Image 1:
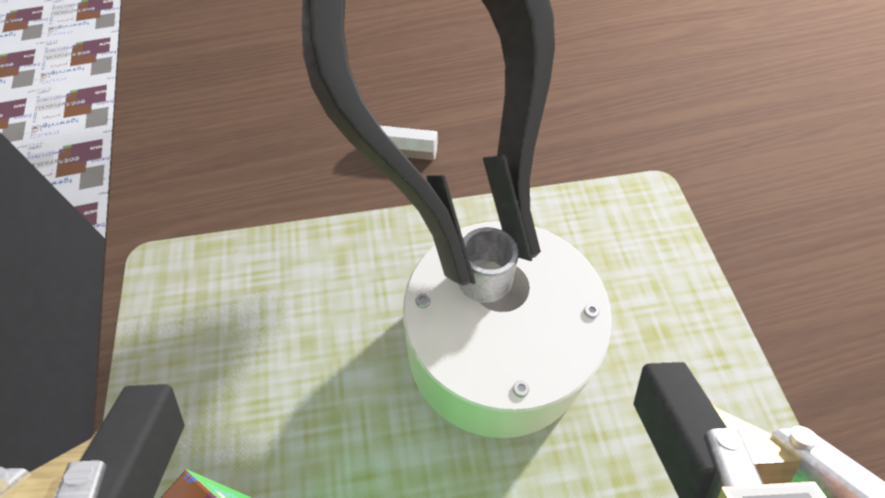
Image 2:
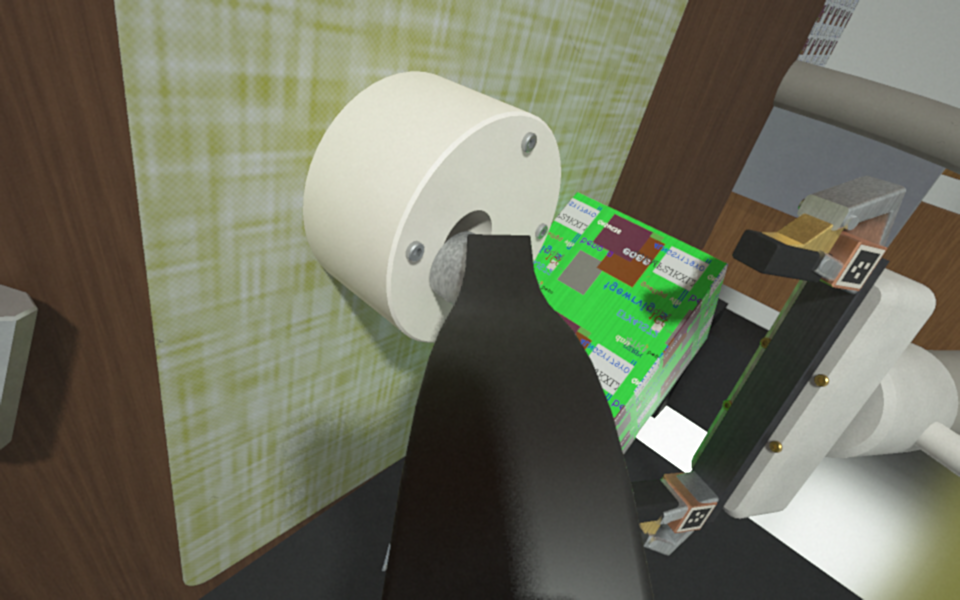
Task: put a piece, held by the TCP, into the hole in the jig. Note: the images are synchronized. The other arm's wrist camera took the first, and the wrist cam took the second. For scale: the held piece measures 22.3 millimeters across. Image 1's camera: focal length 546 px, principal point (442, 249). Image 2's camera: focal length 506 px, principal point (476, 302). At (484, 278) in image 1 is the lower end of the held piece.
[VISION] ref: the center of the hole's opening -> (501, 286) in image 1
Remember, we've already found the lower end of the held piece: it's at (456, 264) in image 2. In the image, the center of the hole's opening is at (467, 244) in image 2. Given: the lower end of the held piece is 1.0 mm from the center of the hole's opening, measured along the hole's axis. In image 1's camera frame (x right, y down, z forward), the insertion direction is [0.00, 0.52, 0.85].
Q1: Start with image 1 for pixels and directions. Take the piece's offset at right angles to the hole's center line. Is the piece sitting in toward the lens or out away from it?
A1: out
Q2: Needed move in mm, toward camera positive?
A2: 1.7 mm
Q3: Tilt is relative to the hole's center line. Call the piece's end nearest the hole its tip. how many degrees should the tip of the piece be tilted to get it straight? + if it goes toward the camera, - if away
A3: -4°
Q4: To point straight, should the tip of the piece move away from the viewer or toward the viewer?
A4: away
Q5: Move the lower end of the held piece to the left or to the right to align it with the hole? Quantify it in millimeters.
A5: 6.9 mm right
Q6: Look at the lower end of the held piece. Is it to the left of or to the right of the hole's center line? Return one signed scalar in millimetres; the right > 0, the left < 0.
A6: -6.9
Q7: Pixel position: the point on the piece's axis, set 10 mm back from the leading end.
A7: (486, 264)
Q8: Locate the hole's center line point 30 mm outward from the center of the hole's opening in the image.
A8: (508, 246)
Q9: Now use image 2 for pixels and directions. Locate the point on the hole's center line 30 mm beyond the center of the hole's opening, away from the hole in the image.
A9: (542, 290)
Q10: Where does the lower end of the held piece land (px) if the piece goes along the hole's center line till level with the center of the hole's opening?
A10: (454, 262)
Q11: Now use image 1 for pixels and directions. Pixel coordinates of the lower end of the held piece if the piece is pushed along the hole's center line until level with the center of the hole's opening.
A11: (484, 279)
